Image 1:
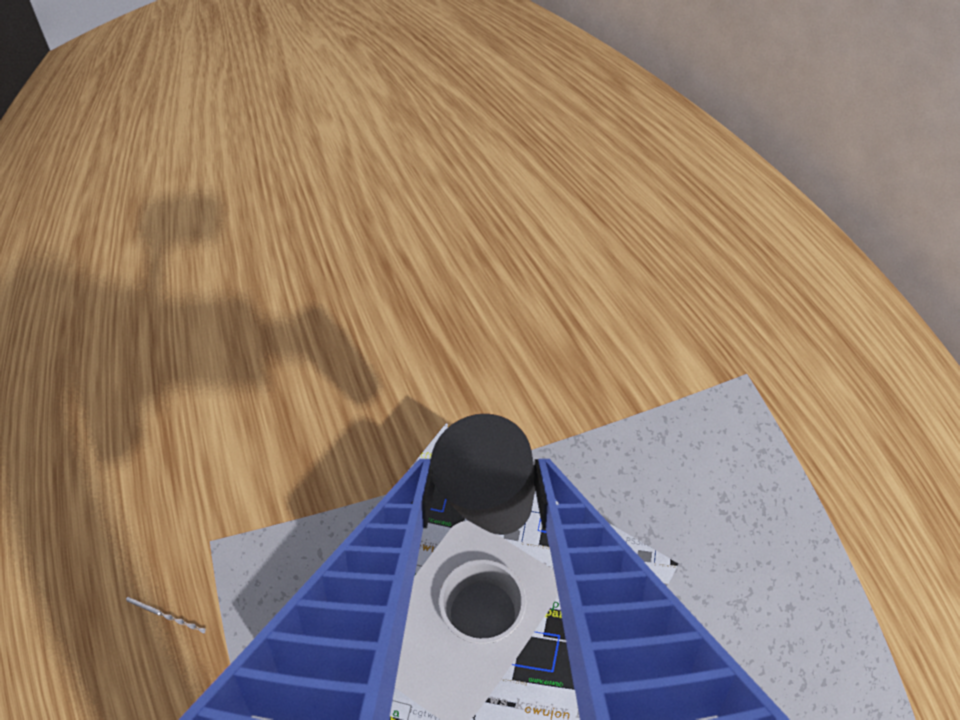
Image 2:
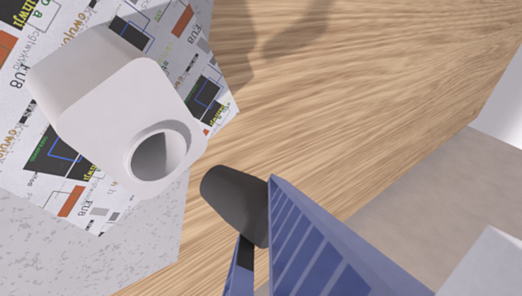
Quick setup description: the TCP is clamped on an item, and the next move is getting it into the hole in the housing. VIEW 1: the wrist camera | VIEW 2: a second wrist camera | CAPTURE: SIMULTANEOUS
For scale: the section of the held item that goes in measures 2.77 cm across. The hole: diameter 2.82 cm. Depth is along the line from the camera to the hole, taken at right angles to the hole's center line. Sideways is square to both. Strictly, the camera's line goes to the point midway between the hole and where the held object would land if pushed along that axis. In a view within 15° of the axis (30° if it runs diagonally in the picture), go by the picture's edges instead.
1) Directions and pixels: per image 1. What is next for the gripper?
Swing the item's tail end 9.7° right, pivoting on its tip. Shift the item 7.1 mm left and 33.0 mm down in the image. Then slide it straight in.
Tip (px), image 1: (502, 505)
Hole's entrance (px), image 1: (482, 600)
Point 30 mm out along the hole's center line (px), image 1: (482, 588)
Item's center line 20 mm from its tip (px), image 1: (493, 488)
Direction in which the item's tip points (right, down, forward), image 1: [0.17, 0.52, 0.83]
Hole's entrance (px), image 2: (158, 157)
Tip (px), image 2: (215, 182)
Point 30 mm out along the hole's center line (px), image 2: (192, 192)
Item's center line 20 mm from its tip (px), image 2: (239, 198)
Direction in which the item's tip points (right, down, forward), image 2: [-0.73, -0.34, 0.60]
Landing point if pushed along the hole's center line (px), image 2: (203, 171)
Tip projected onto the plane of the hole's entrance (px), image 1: (501, 515)
